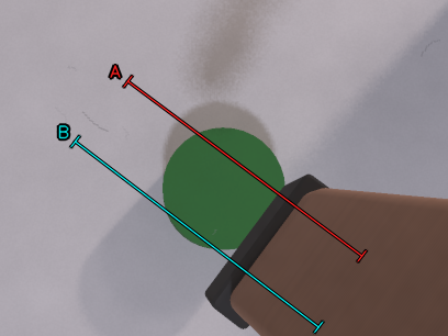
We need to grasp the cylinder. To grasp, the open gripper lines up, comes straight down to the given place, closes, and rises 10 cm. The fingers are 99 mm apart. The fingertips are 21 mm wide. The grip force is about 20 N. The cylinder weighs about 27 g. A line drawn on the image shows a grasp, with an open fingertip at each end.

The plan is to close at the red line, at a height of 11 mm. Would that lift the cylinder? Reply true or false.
true
